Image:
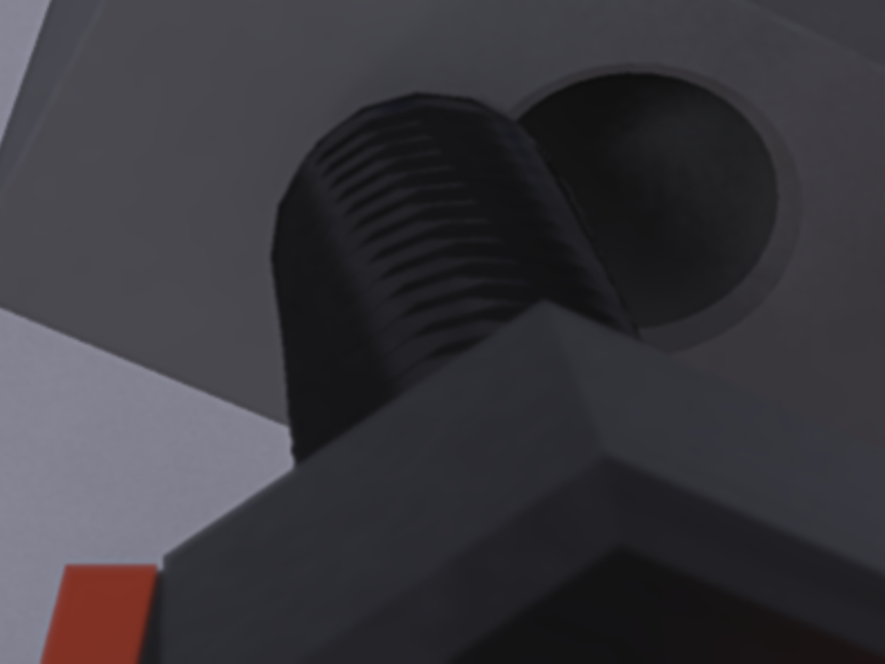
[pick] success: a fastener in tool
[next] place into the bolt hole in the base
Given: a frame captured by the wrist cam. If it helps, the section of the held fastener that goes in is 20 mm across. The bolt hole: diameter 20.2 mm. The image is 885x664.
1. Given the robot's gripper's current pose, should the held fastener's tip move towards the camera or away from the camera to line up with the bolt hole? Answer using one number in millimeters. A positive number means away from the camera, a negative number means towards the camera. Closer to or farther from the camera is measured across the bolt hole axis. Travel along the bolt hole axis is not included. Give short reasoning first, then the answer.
Leading end at [423, 235], bolt hole at [630, 215]
Gap along the axis ≈ 3.9 mm
Pushed straight in, it lands at [424, 203]
Its miss has a component of 21.0 px towards the camera
Scale that way ≈ 12.88 px/mm
Offset = 21.0 / 12.88 = 1.6 mm
Answer: 1.6
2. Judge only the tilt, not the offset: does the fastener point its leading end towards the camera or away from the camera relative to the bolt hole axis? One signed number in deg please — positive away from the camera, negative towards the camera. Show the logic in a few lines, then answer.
If it were straight, the fastener would be seen about 32° from end-on
It's seen about 20° from end-on
Its rear end leans 32 - 20 = 12° towards the camera, so its leading end points away from the camera
Answer: 12
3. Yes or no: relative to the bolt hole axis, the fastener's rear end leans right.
Yes
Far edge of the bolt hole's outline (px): [633, 341]
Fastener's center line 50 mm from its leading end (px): [529, 598]
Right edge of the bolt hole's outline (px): [780, 208]
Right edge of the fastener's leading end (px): [560, 223]
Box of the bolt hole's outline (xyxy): [480, 83, 779, 341]
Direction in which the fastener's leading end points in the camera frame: [-0.16, -0.18, 0.97]
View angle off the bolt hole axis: 32 degrees
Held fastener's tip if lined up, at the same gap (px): [634, 247]
